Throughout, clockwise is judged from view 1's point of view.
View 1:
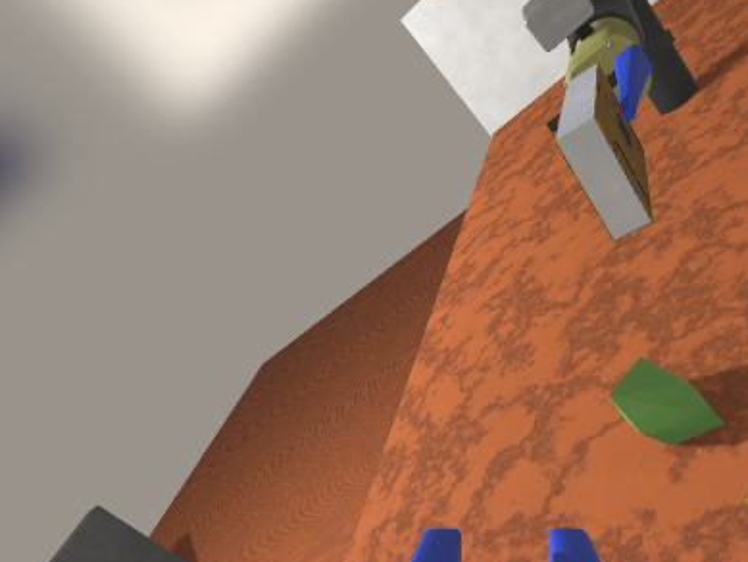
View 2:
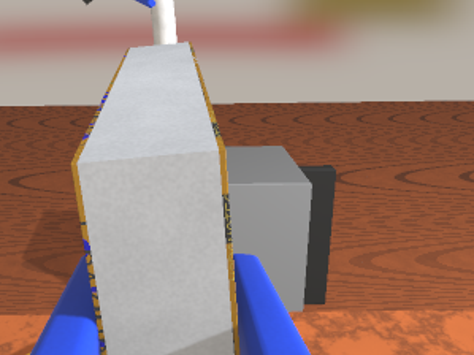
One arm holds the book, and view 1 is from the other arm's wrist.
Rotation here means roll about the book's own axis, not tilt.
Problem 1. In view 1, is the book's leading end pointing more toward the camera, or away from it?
toward

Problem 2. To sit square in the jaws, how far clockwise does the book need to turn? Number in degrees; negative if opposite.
-5
